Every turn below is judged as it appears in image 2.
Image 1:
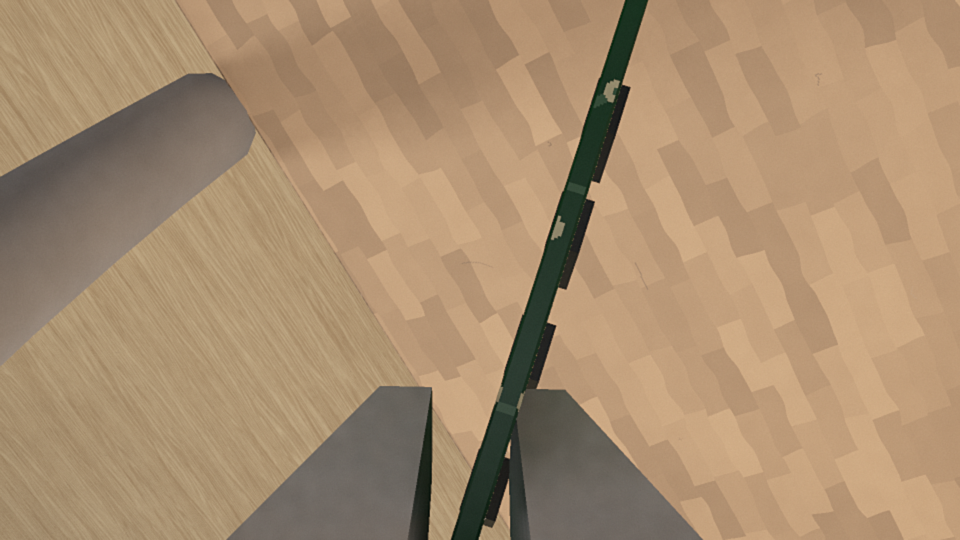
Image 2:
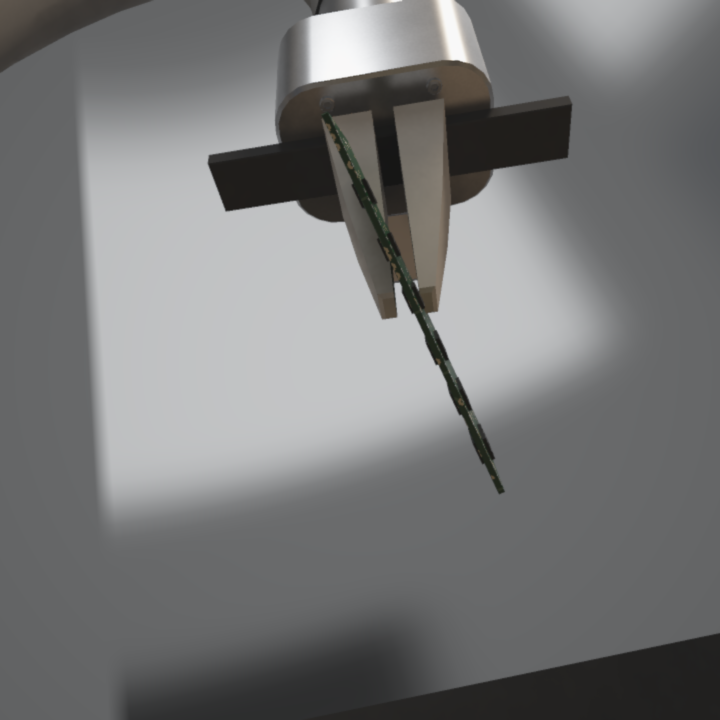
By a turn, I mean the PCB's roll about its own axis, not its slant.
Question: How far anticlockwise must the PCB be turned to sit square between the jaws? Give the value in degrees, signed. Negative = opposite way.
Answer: -17
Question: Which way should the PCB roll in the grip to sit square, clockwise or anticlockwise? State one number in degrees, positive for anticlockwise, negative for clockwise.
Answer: -17
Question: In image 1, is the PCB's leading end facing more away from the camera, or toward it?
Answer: away
